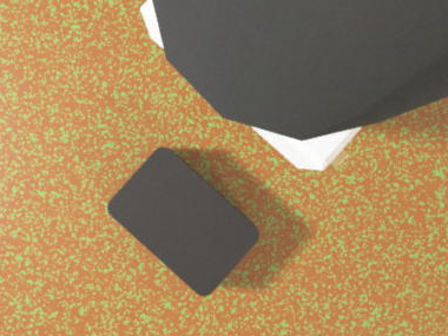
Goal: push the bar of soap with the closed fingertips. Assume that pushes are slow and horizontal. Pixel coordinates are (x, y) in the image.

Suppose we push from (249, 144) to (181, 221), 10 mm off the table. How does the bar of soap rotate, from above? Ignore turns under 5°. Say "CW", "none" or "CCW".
none
